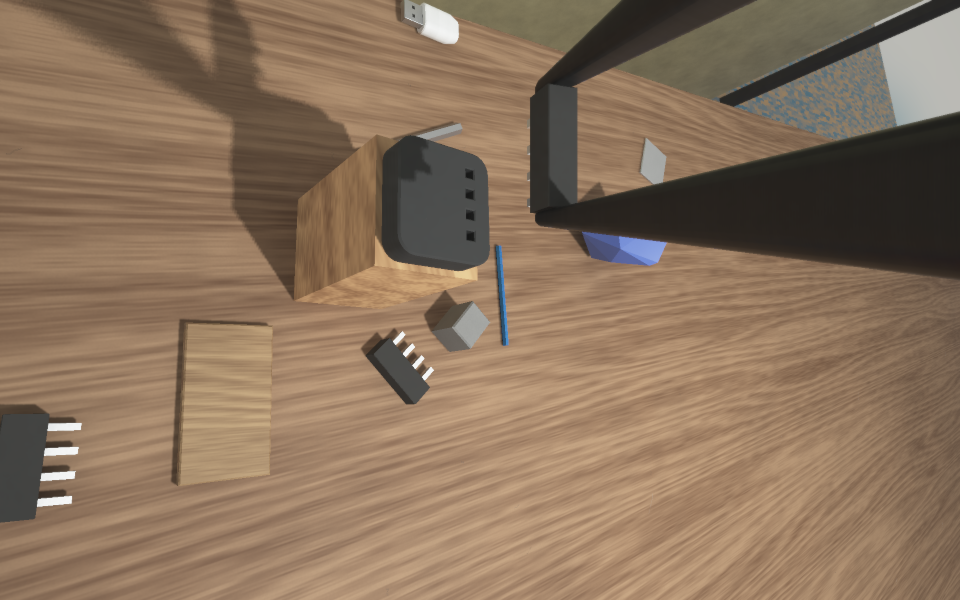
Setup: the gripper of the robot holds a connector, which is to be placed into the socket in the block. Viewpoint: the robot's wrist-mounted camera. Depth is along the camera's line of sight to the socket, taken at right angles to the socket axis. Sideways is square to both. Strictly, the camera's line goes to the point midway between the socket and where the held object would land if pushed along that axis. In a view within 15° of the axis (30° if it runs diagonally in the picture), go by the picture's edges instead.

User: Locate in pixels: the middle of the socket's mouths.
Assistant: [470, 204]

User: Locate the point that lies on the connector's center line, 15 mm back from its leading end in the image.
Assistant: [553, 151]

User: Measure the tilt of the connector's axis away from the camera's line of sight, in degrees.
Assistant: 28

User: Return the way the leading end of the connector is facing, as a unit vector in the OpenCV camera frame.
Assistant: [-0.34, 0.00, 0.94]

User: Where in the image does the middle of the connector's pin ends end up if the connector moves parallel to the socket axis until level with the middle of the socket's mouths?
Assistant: [456, 201]

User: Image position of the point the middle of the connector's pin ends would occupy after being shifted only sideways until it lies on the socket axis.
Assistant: [545, 167]

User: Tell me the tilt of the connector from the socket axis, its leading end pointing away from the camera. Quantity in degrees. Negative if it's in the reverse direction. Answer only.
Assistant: 21

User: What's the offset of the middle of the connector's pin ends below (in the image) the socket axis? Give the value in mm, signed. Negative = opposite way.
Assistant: -3.1

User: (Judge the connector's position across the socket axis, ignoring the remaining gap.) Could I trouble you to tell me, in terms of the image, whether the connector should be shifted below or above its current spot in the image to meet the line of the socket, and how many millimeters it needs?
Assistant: Below, 3.1 mm

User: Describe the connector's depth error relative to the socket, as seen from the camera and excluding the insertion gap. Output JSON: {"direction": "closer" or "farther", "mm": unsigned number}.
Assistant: {"direction": "closer", "mm": 5.8}

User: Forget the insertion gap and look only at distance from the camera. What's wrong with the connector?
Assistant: Too close to the camera.

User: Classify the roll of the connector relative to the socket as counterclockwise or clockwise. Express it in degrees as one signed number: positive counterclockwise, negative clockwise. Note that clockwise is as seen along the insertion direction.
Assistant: 4
